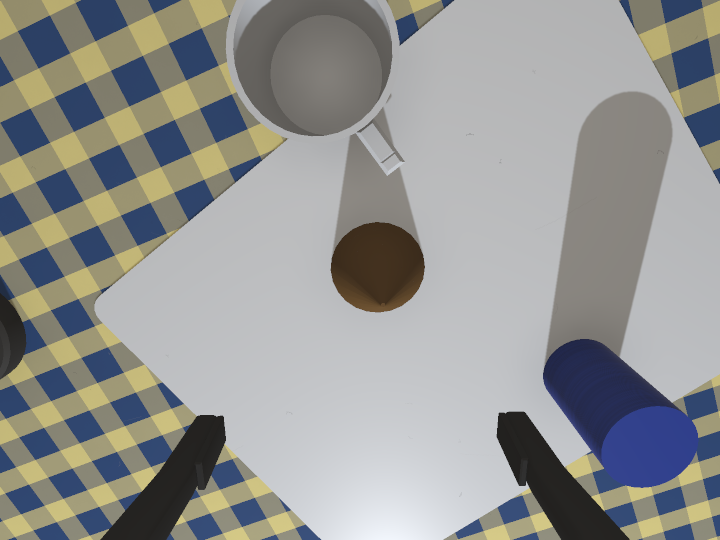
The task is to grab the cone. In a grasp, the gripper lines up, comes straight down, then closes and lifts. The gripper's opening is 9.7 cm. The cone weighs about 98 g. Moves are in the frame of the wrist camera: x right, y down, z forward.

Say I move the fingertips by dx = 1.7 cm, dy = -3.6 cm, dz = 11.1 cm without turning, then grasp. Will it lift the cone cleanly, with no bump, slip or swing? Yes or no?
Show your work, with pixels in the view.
Open fingertips: [307, 303] and [470, 301]
Their height above the table: 8.1 cm
Way in: clear.
Between the pads: nothing. They close 0.3 cm short of it.
Answer: No
